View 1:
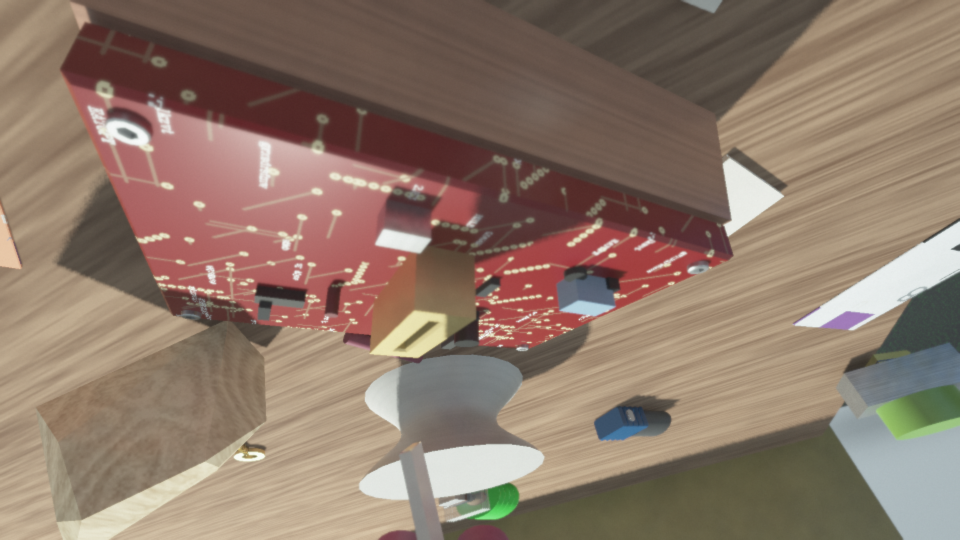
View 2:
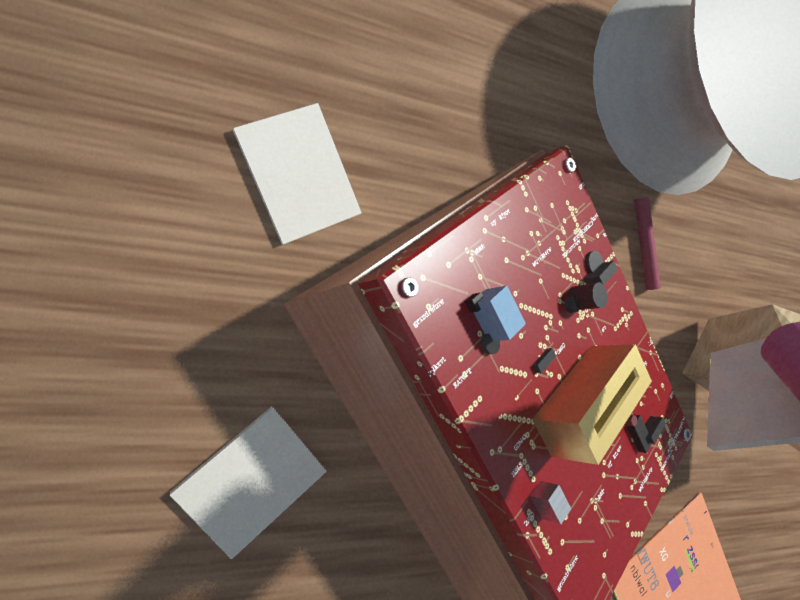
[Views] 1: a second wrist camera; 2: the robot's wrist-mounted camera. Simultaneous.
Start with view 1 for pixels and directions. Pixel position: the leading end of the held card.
(411, 446)
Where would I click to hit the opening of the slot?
(416, 338)
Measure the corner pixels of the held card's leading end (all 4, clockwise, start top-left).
(398, 453), (412, 443), (421, 440), (410, 449)
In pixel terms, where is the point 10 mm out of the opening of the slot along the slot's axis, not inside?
(415, 384)
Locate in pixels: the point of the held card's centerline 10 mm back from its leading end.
(423, 498)
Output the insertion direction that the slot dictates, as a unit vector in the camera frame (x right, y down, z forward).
[-0.04, -0.91, 0.41]
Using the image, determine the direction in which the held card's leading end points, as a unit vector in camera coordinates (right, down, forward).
[-0.28, -0.92, 0.28]
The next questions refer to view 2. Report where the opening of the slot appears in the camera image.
(618, 400)
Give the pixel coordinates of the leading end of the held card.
(711, 399)
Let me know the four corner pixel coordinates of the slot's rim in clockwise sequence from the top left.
(634, 369), (638, 377), (599, 434), (595, 427)
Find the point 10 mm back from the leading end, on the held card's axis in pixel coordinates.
(756, 391)
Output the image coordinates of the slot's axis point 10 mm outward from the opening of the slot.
(656, 402)
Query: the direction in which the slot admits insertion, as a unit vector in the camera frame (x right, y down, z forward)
[-0.58, 0.12, 0.80]
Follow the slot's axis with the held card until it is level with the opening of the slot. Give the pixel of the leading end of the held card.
(620, 395)
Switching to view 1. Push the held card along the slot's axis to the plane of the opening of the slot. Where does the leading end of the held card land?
(415, 340)
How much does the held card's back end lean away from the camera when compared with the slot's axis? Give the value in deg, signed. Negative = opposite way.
5
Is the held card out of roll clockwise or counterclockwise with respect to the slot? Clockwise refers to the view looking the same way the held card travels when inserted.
Counterclockwise
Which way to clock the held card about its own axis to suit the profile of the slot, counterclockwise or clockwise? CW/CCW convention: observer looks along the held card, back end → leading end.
Clockwise
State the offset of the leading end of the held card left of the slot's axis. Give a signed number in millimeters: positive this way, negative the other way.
0.3
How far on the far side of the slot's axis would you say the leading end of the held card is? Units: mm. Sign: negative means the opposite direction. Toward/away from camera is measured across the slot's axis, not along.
1.8
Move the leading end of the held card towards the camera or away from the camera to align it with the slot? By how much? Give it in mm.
1.8 mm towards
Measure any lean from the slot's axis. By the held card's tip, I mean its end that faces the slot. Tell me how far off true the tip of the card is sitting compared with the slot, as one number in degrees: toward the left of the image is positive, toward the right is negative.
15°
